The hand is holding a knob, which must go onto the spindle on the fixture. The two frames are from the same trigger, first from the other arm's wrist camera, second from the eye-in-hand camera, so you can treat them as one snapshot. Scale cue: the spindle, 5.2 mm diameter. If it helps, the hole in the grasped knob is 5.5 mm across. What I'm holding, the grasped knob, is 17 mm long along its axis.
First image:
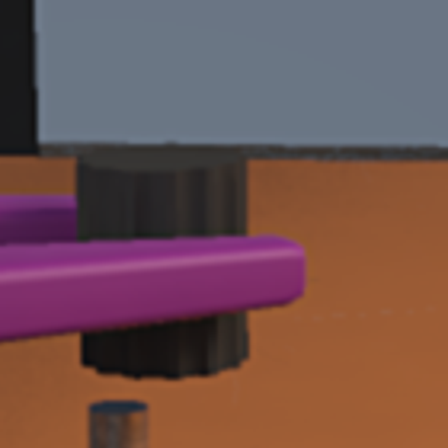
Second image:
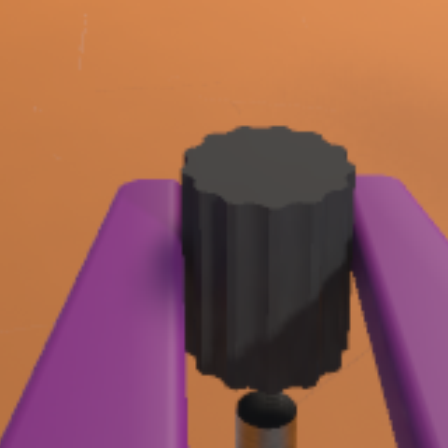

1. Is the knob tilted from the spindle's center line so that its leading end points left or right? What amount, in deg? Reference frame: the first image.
0°

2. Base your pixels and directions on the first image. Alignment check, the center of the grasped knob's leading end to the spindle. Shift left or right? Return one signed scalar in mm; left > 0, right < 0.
4

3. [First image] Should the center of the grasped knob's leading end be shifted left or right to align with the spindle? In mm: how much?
4 mm left

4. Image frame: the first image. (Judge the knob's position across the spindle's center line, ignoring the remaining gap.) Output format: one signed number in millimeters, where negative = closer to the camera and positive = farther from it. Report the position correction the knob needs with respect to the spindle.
-1

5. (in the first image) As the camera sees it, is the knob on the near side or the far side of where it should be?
the far side
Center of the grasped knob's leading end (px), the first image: (164, 360)
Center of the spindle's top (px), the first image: (117, 406)
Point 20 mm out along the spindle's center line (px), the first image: (112, 170)
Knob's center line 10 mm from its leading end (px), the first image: (162, 242)
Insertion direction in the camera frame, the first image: [0.02, 0.95, 0.31]
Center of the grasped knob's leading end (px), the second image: (265, 341)
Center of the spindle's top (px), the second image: (266, 408)
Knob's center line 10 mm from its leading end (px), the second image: (266, 239)
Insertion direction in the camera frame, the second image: [0.02, 0.94, 0.33]
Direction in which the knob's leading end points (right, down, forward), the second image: [0.01, 0.94, 0.33]
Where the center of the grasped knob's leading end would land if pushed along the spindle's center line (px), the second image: (264, 378)
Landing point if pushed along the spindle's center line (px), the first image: (164, 403)
